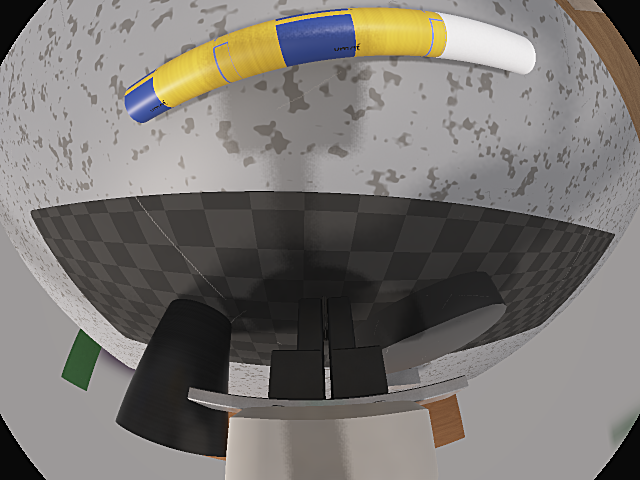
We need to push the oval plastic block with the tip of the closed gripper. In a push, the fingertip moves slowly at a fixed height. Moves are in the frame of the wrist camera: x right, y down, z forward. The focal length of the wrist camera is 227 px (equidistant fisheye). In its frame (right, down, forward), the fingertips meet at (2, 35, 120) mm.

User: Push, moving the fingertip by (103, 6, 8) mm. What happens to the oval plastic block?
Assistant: It slides, and turns clockwise by about 25° (seen from above).
